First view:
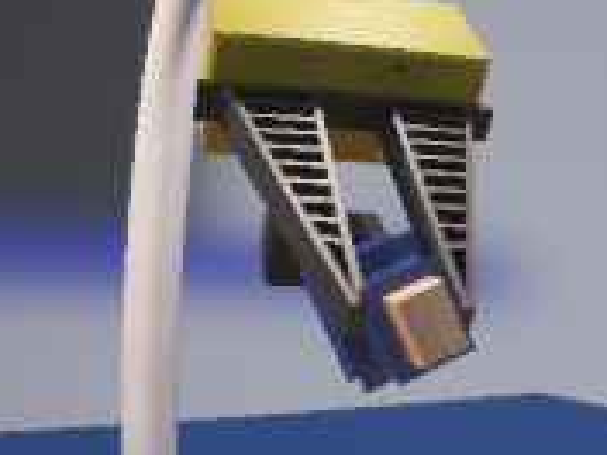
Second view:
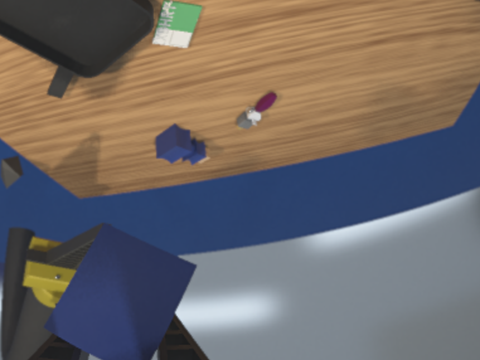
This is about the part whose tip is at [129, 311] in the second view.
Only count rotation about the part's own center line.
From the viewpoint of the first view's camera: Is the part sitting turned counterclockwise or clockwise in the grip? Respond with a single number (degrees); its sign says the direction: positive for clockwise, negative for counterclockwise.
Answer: -27
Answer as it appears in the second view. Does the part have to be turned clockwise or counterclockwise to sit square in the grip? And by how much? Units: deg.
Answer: 27 deg counterclockwise
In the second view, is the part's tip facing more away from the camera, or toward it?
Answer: away
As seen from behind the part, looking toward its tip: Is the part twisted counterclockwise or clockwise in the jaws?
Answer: clockwise
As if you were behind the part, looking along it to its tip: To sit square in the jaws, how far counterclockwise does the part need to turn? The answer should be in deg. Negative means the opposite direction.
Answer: +27
